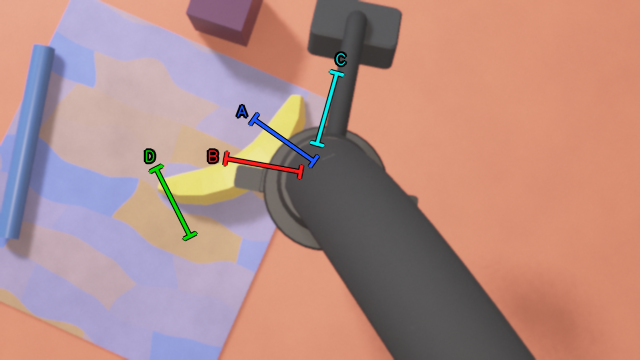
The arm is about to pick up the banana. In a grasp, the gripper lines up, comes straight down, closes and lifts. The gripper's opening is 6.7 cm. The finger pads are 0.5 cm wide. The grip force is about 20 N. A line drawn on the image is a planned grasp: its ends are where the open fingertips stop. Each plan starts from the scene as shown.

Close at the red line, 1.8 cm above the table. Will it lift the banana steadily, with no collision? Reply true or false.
false

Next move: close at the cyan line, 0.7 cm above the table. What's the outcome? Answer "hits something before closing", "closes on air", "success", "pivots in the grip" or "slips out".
closes on air
